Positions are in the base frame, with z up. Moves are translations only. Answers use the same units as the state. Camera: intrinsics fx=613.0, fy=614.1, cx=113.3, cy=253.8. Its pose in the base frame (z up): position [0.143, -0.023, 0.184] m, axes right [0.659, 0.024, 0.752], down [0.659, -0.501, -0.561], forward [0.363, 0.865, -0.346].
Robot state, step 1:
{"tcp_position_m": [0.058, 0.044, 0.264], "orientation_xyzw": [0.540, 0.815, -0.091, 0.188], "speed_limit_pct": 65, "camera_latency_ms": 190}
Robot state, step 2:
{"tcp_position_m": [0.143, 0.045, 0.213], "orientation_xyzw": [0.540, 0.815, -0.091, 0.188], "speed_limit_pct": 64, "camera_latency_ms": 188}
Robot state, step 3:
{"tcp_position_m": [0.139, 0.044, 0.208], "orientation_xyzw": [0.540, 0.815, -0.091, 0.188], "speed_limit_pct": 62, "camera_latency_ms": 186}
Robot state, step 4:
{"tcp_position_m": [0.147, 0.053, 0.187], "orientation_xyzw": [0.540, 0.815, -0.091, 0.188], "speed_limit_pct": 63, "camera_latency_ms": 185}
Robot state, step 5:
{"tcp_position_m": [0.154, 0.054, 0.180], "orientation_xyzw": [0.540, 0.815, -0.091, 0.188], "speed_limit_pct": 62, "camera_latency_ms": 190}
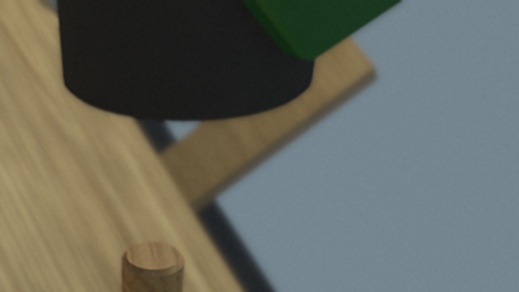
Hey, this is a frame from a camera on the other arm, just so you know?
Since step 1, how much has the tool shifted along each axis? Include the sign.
[0.096, 0.010, -0.084]
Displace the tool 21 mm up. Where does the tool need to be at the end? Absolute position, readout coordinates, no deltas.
[0.154, 0.054, 0.201]
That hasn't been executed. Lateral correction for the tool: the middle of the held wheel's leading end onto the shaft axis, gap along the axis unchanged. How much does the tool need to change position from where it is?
[-0.002, 0.001, -0.003]
